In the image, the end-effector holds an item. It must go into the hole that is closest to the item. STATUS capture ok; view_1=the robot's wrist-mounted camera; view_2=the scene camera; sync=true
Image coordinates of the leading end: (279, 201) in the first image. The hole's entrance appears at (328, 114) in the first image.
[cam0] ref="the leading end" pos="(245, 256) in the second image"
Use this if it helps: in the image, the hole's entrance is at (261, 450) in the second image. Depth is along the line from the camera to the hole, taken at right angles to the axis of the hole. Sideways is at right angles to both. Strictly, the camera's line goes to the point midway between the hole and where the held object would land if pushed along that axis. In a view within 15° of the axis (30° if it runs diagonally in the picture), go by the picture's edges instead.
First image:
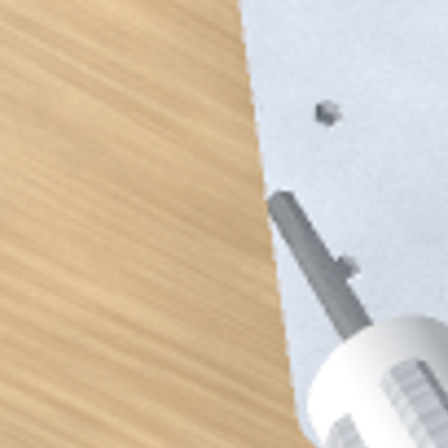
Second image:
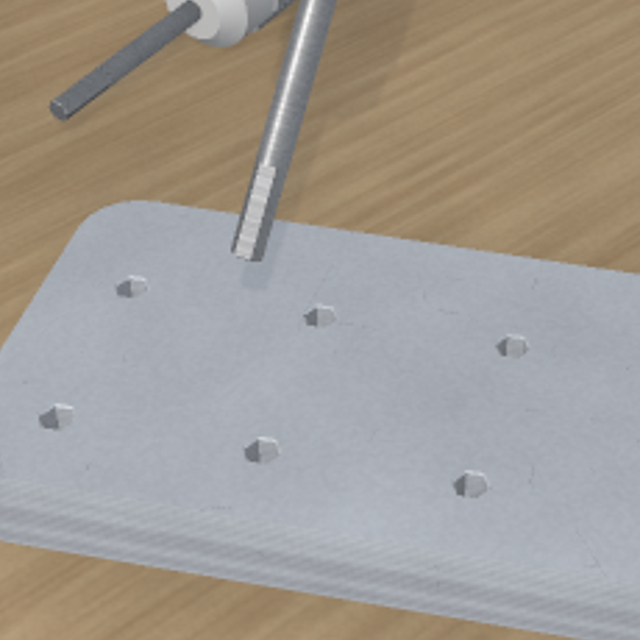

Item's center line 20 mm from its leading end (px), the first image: (337, 297)
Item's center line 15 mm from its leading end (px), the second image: (285, 117)
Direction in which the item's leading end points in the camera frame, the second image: [-0.30, 0.94, 0.16]
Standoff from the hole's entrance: 27.5 mm
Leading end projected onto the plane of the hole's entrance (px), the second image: (261, 446)
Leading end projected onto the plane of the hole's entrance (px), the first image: (332, 112)

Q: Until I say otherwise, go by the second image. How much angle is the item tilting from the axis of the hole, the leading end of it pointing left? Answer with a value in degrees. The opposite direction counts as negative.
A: 20

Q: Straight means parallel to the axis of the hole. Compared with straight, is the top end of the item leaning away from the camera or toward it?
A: Away

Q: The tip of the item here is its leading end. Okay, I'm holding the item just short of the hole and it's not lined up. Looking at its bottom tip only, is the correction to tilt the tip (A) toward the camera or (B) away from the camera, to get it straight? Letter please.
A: B

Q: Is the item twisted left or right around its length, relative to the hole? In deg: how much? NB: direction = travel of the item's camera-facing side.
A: Unclear from this view: somewhere between 15° left and 15° right. A closer look or another angle would help.

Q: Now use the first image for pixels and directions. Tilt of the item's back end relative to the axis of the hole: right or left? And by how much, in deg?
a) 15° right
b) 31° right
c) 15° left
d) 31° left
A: b
